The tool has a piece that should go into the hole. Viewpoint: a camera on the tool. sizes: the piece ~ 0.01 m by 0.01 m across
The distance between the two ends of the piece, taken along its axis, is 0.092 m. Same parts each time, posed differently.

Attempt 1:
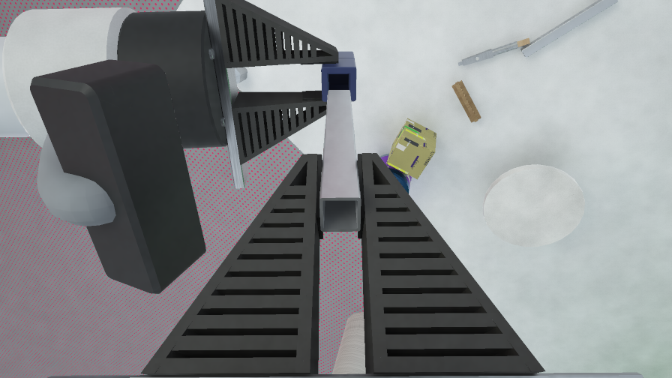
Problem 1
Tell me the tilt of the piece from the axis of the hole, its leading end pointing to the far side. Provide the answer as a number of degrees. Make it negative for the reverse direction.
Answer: 0
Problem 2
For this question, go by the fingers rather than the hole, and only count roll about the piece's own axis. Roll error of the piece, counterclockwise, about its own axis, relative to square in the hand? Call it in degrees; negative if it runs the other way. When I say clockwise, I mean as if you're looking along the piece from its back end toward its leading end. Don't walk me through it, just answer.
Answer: 0
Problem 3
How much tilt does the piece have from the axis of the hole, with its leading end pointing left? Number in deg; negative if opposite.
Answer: 0
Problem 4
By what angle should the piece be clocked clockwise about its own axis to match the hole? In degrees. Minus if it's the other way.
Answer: 0
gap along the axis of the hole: 26.8 mm

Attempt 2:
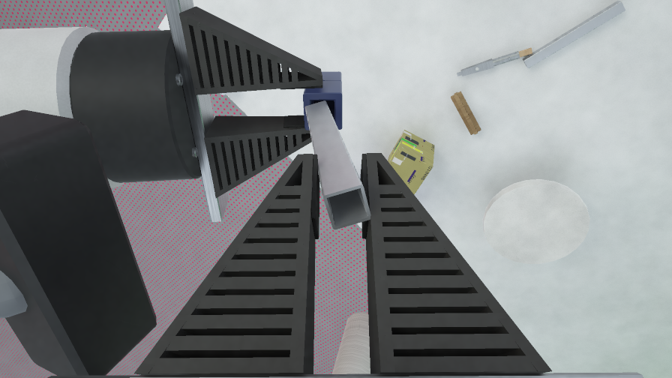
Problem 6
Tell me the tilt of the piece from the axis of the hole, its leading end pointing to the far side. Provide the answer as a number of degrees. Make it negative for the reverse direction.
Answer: 6
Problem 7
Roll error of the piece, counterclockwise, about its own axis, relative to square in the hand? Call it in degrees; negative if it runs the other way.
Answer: 14
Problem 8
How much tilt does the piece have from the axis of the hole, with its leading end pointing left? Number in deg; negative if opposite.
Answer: 6
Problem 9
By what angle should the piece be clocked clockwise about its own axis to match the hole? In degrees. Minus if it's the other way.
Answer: 14
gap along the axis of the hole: 1.6 mm

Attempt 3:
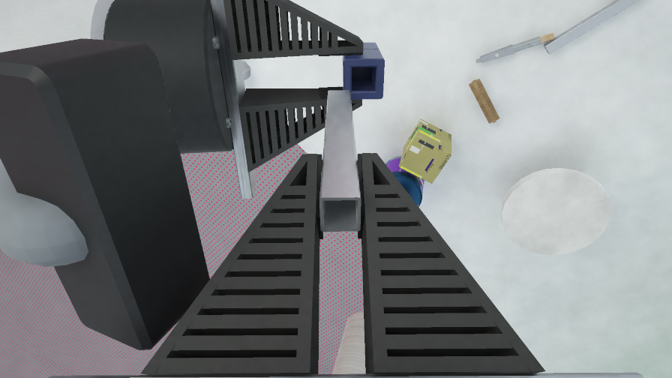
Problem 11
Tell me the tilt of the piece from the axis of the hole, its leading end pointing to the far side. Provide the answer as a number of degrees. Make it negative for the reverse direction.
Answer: 0
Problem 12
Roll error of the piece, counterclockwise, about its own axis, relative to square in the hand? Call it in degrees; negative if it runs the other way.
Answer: 0
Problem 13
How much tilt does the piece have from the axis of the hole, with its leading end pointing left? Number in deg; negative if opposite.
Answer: 0
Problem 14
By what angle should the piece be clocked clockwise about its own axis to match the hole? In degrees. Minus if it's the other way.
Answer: 0
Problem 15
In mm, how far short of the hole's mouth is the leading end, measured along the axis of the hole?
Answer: Hard to tell when looking along the axis: probably 0 to 6 mm. A side view would settle it.

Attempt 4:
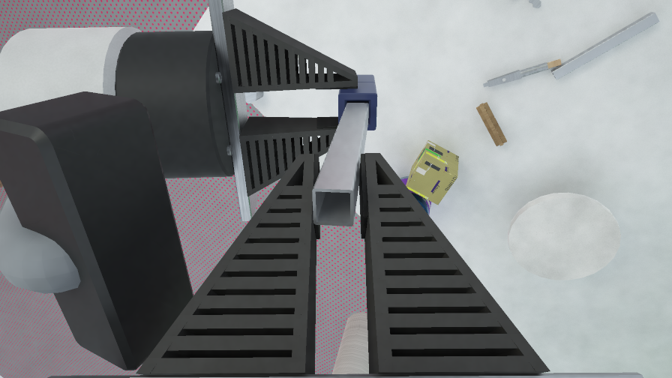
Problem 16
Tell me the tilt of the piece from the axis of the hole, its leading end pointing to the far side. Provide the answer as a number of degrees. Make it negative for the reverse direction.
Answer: 3
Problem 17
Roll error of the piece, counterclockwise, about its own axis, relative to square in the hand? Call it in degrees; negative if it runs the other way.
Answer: 0
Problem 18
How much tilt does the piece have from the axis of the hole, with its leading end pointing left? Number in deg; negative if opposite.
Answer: -4
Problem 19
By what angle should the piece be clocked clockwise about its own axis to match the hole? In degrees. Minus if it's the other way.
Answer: 0
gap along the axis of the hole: 2.0 mm

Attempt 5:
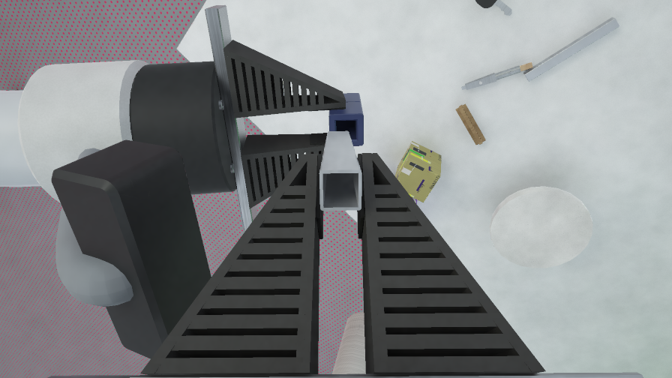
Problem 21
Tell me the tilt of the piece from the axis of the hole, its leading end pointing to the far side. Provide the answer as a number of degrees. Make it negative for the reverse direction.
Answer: 15
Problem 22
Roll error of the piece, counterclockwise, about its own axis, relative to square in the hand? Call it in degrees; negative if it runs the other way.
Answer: 0
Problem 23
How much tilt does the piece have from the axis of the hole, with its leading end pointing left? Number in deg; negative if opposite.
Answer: 1
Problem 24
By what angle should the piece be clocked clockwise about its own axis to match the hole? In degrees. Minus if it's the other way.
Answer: -1
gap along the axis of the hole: 20.3 mm

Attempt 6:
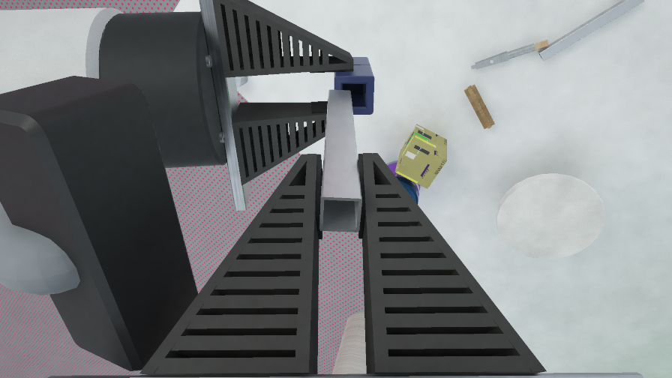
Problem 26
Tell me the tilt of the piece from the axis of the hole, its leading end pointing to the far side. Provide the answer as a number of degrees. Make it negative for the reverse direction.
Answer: 0
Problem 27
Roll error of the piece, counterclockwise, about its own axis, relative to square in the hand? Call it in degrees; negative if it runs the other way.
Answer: -4
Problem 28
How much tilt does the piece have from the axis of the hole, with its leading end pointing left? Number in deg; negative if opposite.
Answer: 0
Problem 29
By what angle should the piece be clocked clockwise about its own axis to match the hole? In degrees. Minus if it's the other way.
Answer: -4
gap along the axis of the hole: 0.1 mm

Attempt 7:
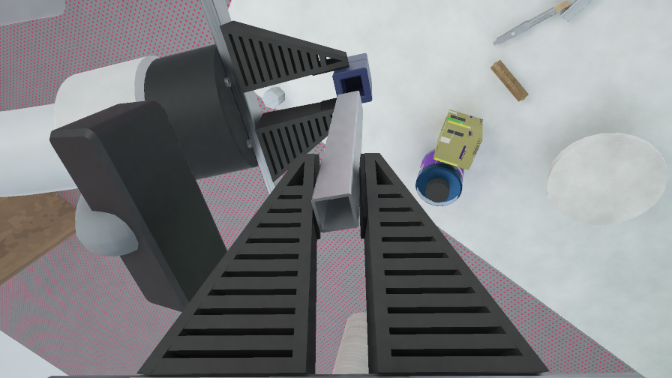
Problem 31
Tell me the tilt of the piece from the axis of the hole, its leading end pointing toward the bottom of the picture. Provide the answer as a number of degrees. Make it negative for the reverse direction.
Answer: 0
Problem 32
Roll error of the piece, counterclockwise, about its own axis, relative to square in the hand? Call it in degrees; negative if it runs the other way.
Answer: 12
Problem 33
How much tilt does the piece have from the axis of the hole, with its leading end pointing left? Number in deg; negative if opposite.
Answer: 0
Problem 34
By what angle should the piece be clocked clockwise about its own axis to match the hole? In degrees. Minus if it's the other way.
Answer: 0
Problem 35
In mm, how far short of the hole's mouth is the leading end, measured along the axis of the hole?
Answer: Hard to tell when looking along the axis: probably 12 to 34 mm. A side view would settle it.

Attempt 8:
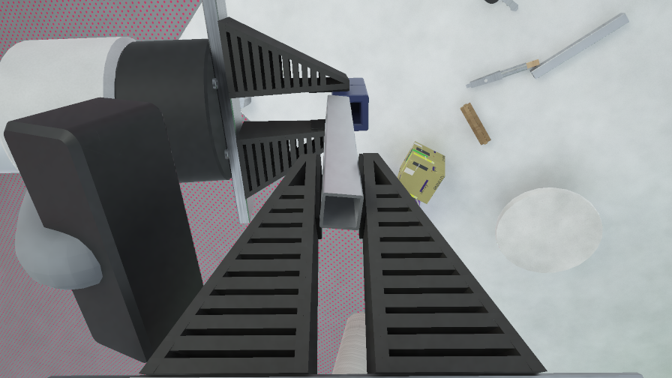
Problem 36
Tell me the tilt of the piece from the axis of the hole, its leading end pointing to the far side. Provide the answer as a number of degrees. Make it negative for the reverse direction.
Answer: -1
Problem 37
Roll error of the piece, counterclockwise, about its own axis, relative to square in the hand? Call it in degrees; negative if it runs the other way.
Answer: -6
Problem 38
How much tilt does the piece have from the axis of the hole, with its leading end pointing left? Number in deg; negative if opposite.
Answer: 1
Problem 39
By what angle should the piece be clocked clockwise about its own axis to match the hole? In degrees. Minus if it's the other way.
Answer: -7
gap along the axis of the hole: 8.4 mm
